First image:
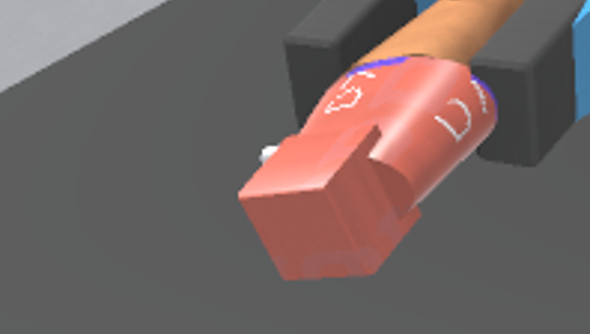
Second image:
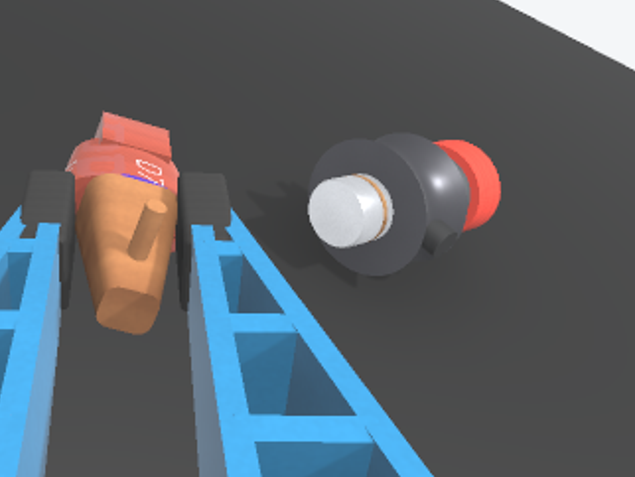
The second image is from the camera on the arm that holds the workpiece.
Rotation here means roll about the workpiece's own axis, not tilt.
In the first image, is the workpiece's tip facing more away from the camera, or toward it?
toward
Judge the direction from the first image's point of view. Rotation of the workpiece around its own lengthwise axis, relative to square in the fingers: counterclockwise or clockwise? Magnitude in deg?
counterclockwise, 17°
